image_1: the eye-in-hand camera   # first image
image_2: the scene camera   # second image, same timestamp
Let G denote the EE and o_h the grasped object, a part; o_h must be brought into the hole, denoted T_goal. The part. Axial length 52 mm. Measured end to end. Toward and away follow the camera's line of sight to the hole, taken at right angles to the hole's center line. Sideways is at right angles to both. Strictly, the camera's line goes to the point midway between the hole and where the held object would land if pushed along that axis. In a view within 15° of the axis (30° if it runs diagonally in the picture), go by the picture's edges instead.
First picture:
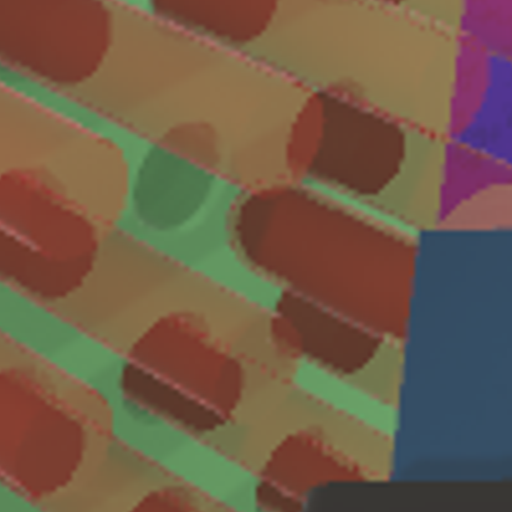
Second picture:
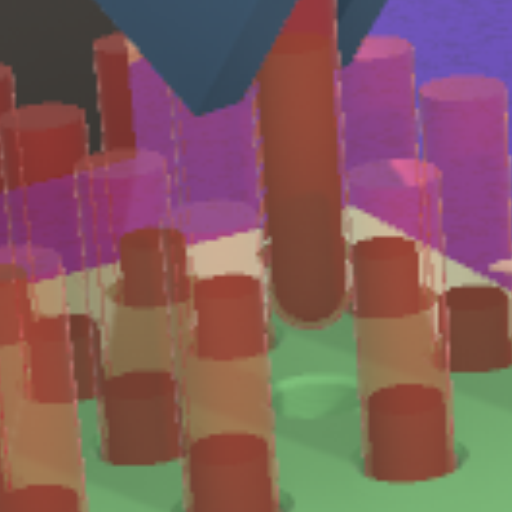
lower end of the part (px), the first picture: [242, 210]
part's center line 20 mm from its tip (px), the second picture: [299, 137]
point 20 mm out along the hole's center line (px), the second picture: [303, 209]
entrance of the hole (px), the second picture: [316, 395]
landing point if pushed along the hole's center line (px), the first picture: [182, 179]
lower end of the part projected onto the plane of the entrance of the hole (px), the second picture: [317, 395]
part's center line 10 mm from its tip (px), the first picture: [326, 252]
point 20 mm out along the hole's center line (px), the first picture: [347, 264]
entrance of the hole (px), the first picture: [181, 180]
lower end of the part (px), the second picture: [312, 326]
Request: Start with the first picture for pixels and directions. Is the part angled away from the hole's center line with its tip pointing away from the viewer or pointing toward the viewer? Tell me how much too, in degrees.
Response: 0°
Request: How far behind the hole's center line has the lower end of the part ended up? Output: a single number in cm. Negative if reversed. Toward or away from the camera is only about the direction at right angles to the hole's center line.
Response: 0.00
